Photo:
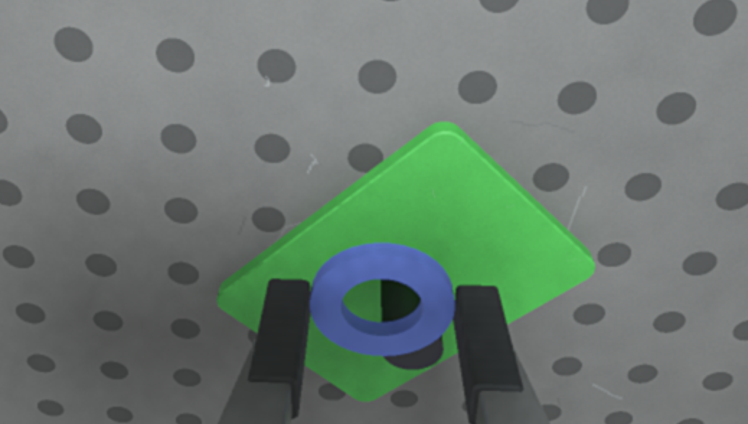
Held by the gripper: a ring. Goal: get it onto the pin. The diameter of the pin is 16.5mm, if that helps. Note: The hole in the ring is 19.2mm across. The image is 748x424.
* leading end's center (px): (381, 294)
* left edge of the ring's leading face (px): (311, 296)
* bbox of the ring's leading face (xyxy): [311, 242, 452, 341]
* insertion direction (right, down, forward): [0.04, -0.51, 0.86]
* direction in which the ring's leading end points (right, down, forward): [0.04, -0.51, 0.86]
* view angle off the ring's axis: 48°
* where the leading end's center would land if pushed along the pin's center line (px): (381, 277)

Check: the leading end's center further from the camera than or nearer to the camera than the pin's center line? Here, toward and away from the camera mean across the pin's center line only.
nearer

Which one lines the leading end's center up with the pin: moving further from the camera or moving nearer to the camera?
further

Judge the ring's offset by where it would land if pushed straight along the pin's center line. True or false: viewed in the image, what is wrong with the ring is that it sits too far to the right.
False
